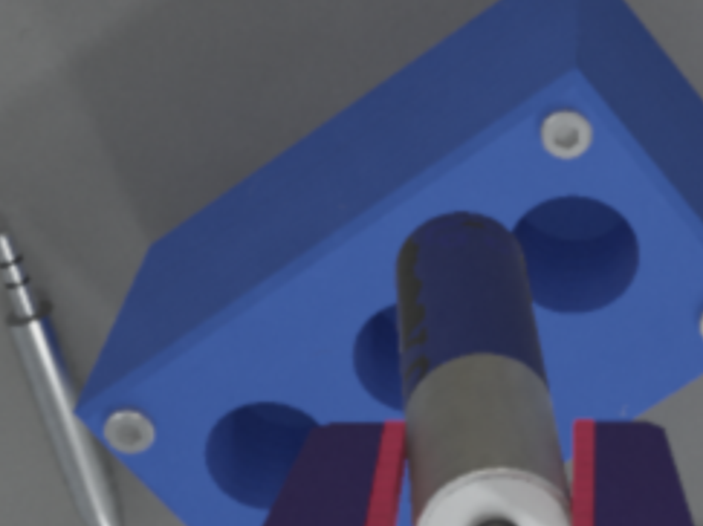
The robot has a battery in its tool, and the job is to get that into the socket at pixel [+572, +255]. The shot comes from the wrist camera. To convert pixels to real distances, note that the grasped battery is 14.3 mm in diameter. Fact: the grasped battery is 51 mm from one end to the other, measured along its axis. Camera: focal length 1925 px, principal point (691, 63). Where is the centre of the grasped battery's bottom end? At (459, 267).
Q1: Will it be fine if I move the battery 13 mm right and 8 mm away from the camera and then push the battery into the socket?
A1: No. Swing the battery's back end 7° left, pivoting on its tip. Then make that move, and slide it straight in.
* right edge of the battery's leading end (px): (523, 268)
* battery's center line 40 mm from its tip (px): (486, 474)
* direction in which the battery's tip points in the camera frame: [-0.17, -0.38, 0.91]
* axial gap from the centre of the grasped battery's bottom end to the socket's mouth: 21 mm
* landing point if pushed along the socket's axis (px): (471, 185)
